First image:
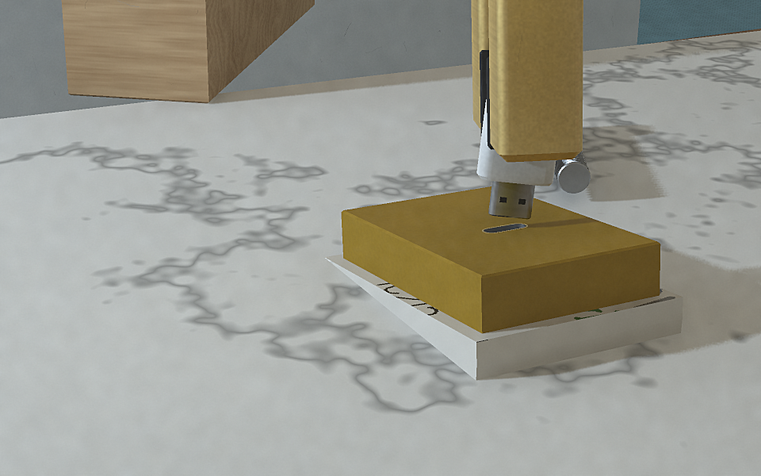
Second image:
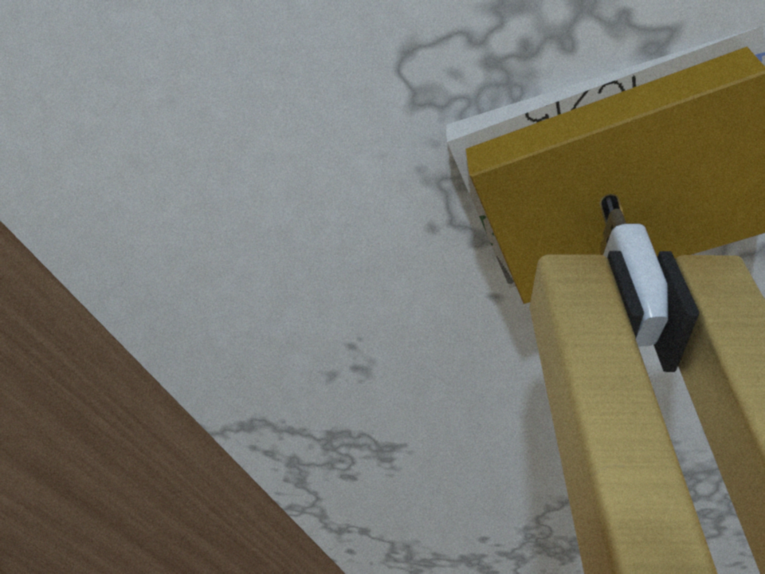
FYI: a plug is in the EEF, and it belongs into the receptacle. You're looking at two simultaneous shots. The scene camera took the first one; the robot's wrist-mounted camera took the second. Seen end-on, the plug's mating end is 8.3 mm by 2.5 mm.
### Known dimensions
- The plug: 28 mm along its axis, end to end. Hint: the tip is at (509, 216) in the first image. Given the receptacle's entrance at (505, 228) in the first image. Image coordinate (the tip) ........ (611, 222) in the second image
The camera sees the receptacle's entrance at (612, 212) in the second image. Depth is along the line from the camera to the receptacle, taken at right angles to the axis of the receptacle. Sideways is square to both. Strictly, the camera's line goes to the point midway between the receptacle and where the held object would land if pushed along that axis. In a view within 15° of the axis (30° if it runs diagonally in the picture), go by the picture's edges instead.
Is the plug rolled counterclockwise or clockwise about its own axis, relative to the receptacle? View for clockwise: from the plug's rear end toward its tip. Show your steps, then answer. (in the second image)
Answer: Across its tip, its midline runs from (605, 222) to (617, 222)
Matched to the receptacle, that would run from (605, 224) to (618, 220)
So it's rolled about 23° clockwise
So: Clockwise
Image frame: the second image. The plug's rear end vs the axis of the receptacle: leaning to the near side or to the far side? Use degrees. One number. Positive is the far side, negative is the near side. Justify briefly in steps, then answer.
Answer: If it were straight, the plug would be seen about 40° from end-on
It's seen about 49° from end-on
Its rear end leans 49 - 40 = 9° to the far side, so its tip points to the near side
So: 9
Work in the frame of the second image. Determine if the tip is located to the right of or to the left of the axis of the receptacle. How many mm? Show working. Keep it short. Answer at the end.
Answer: Tip at (611, 222), receptacle at (612, 212)
Gap along the axis ≈ 2.4 mm
Pushed straight in, it lands at (609, 215)
Its miss has a component of 4.0 px left
Scale that way ≈ 5.09 px/mm
Offset = 4.0 / 5.09 = 0.8 mm
So: Left, 0.8 mm
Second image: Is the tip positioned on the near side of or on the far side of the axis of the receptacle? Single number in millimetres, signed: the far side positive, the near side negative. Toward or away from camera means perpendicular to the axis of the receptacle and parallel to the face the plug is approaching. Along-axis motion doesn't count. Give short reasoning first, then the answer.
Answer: The second image: tip at (611, 222), receptacle at (612, 212)
The first image: tip at (509, 216), receptacle at (505, 228)
Let g be the gap along the axis, d the offset away from the second image's camera, and s the offset to the right in the second image
s ≈ -0.8 mm
In the second image it looks 1.9 mm out along the axis: 0.63 g + 0.78 d = 1.9
In the first image it looks 2.3 mm out along the axis: 0.97 g + 0.15 d + 0.21 s = 2.3
Solving: g = 2.5 mm, d = 0.4 mm
So: 0.4
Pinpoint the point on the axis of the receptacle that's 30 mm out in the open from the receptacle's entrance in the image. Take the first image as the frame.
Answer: (502, 73)
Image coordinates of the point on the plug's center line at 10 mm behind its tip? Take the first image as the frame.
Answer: (516, 165)
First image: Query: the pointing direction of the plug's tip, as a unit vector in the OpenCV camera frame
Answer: [-0.11, 0.97, 0.20]
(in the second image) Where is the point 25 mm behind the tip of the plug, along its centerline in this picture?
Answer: (646, 320)
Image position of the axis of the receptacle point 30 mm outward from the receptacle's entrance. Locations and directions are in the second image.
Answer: (651, 313)
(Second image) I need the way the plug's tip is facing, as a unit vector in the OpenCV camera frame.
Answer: [-0.05, -0.77, 0.64]
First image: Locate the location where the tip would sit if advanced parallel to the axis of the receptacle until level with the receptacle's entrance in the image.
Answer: (509, 228)
